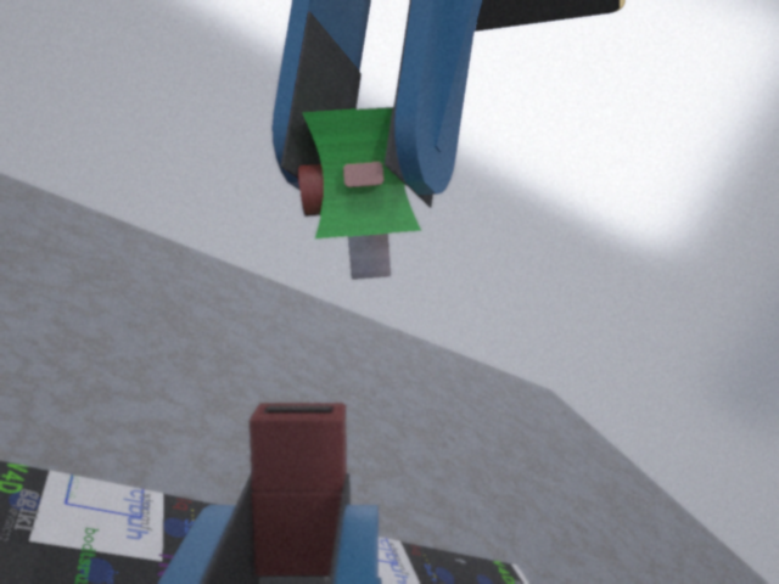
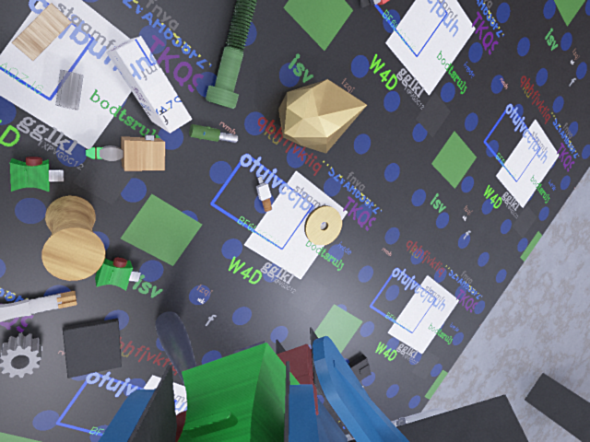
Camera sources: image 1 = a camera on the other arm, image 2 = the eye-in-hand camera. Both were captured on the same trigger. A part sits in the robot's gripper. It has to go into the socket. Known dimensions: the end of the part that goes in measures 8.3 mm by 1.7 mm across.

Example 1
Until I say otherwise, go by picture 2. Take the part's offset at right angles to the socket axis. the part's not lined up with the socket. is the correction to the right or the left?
to the right

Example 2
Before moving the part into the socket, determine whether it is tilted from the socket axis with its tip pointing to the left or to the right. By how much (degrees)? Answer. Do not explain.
Right, 4°

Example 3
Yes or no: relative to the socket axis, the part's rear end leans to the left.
Yes

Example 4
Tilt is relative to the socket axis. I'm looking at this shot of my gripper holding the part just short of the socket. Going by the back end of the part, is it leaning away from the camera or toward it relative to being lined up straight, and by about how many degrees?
Away from the camera, 2°

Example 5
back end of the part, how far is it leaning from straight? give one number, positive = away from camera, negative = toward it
+2°

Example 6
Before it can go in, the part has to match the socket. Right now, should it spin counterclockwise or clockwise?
clockwise

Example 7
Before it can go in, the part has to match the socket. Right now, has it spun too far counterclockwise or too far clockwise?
counterclockwise

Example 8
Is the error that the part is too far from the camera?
No

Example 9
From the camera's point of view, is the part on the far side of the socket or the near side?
The near side

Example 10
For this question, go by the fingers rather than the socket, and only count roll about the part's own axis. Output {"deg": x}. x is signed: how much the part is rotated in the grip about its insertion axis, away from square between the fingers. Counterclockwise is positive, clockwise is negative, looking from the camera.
{"deg": 27}

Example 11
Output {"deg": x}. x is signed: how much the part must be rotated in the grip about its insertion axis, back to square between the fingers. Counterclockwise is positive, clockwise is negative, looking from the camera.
{"deg": -27}
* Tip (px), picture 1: (371,277)
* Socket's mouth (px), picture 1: (298,409)
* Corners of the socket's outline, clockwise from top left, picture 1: (268,406), (331,406), (329,412), (265,412)
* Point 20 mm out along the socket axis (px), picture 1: (295,267)
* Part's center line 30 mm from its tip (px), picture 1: (359,127)
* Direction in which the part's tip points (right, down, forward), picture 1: [0.07, 0.98, 0.16]
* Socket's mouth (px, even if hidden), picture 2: (295,415)
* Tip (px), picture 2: (251,348)
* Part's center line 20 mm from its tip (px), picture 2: (236,430)
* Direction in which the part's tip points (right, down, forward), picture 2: [0.05, -0.53, 0.85]
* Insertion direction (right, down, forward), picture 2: [-0.02, -0.51, 0.86]
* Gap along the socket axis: 12.3 mm
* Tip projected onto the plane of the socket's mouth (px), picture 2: (254,310)
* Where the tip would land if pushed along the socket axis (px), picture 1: (371,336)

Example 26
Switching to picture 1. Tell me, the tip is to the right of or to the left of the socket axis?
Right

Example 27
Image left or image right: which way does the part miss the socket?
Image right
